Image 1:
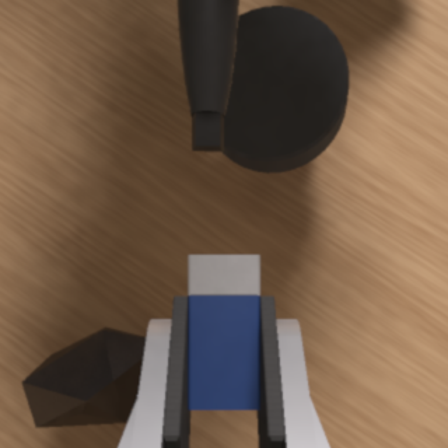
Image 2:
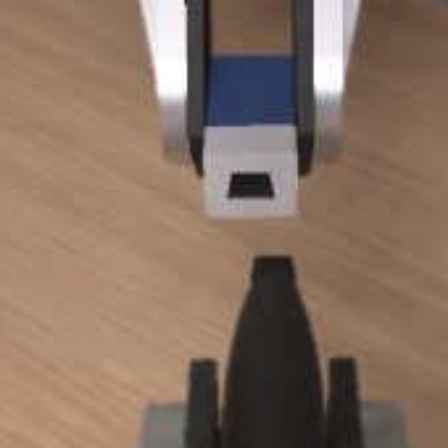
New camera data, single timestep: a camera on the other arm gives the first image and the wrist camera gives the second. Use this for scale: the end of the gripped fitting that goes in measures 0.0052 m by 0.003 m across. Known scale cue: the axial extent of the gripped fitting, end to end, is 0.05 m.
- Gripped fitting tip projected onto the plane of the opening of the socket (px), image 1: (207, 258)
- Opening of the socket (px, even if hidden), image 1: (223, 259)
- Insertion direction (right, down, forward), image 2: [0.00, -0.72, 0.69]
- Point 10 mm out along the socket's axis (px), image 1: (223, 197)
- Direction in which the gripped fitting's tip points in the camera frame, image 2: [0.00, -0.68, 0.73]
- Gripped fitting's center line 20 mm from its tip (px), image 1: (208, 20)
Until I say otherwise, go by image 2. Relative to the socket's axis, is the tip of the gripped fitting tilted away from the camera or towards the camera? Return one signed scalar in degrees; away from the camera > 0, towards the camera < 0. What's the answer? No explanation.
3
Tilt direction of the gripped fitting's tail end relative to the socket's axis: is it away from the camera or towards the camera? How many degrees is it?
Towards, 3 degrees
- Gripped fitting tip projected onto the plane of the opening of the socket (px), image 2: (272, 178)
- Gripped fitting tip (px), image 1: (207, 149)
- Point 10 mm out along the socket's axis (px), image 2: (250, 234)
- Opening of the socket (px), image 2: (250, 185)
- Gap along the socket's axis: 17.5 mm
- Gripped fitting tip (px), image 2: (273, 266)
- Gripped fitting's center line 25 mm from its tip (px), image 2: (273, 412)
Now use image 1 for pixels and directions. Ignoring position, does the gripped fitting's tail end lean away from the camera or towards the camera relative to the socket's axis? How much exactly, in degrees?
Towards, 3 degrees
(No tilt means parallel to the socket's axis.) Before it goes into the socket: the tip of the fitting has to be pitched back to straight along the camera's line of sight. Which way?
Toward the lens
